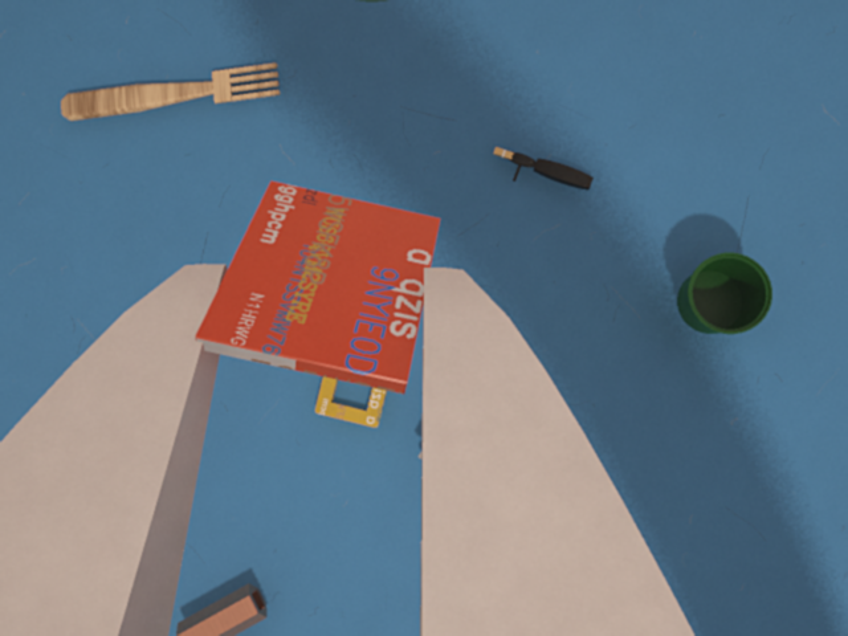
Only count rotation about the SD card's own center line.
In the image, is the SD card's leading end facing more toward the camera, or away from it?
Away

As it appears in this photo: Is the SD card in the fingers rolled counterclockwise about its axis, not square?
No

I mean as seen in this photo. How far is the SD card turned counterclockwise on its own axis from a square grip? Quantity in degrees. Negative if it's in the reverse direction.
-9
